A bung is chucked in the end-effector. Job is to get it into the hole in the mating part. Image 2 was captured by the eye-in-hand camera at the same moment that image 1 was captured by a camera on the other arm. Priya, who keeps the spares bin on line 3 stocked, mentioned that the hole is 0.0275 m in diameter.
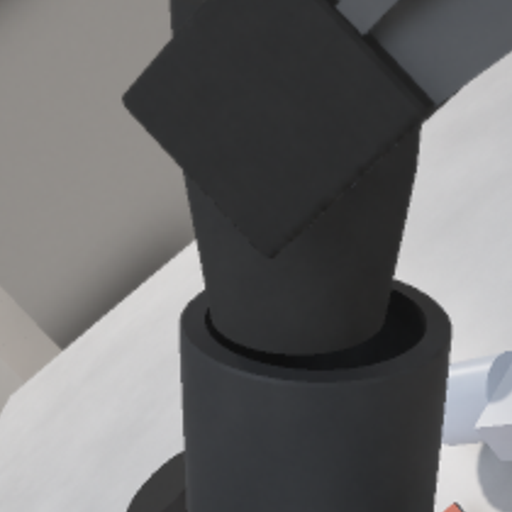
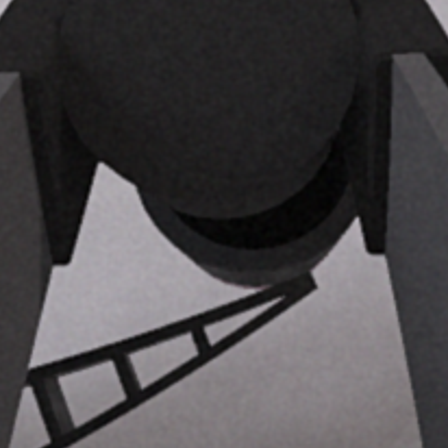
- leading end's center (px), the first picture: (297, 312)
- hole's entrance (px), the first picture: (315, 317)
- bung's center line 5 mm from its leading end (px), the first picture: (298, 274)
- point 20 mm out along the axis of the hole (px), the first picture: (320, 161)
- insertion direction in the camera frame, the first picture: [-0.01, 0.90, 0.43]
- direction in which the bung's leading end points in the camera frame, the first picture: [-0.01, 0.89, 0.45]
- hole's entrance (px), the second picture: (253, 150)
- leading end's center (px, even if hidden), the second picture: (233, 138)
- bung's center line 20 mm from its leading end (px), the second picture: (222, 100)
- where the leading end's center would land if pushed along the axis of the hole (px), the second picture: (234, 141)
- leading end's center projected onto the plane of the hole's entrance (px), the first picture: (297, 323)
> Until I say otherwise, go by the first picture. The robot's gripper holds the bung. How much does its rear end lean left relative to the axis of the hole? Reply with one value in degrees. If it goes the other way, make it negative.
0
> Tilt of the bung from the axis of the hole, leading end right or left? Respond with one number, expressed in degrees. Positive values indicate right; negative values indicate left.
0
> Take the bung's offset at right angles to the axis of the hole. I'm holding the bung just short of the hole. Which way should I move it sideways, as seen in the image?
Right.
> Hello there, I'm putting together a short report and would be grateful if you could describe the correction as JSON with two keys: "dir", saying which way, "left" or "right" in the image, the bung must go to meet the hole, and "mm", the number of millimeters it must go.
{"dir": "right", "mm": 2.2}
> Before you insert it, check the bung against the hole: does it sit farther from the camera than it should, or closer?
Closer
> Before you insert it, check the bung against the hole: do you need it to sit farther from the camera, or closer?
Farther
